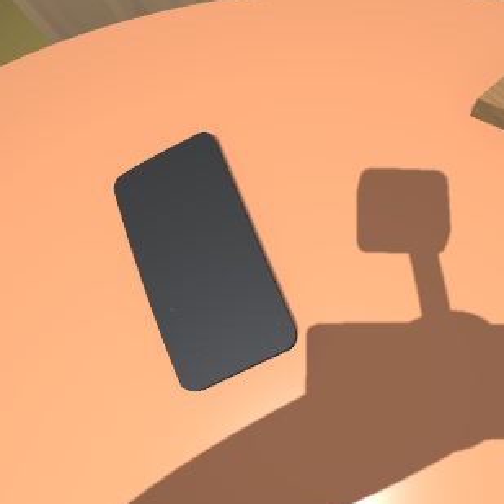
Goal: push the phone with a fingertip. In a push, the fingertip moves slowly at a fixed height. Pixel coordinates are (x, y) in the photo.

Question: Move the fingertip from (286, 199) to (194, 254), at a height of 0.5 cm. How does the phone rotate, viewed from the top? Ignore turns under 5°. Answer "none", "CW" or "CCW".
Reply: none
